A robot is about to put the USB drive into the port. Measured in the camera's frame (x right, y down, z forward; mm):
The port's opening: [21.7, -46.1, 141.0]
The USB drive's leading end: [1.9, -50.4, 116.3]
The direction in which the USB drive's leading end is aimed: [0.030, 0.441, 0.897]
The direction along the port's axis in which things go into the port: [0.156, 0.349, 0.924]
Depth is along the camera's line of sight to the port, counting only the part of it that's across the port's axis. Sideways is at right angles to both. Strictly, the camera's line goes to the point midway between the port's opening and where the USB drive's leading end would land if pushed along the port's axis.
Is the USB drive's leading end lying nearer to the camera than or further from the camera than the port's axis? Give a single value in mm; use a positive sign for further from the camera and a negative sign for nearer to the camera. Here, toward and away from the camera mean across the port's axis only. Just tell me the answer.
-3.9

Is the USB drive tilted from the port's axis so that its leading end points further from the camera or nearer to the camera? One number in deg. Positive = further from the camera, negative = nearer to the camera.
-5

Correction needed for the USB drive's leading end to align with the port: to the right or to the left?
Right

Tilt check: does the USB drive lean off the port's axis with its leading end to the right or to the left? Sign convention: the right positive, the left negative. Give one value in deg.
-7
